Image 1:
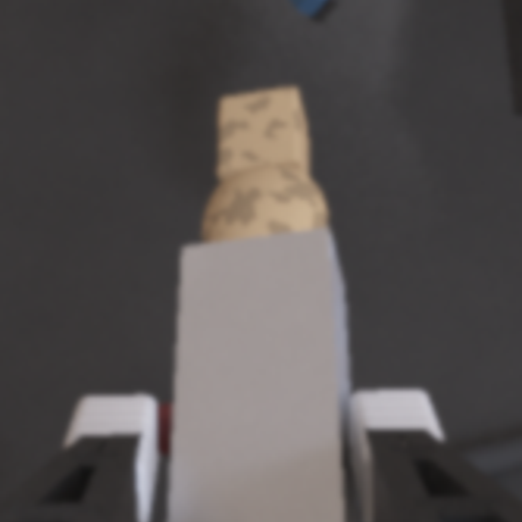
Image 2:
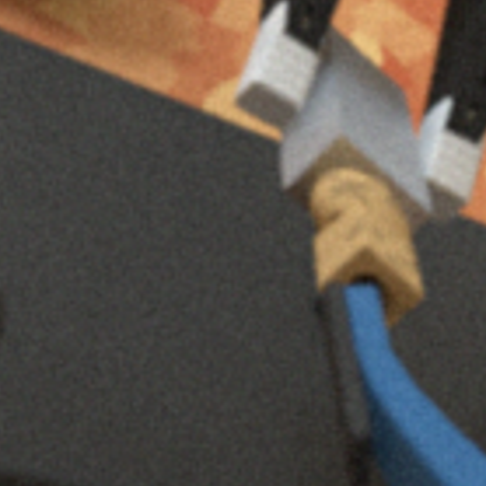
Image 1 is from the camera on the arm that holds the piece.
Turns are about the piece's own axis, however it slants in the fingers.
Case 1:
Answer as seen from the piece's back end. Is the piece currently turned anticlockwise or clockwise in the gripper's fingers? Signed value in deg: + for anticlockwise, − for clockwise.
11

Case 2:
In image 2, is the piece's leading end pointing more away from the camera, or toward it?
Toward

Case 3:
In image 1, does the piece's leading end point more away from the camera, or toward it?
Away

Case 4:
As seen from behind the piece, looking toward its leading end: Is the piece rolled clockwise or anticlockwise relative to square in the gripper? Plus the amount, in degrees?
11 deg anticlockwise

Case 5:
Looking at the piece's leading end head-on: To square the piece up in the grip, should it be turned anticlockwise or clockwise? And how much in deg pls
11 deg anticlockwise
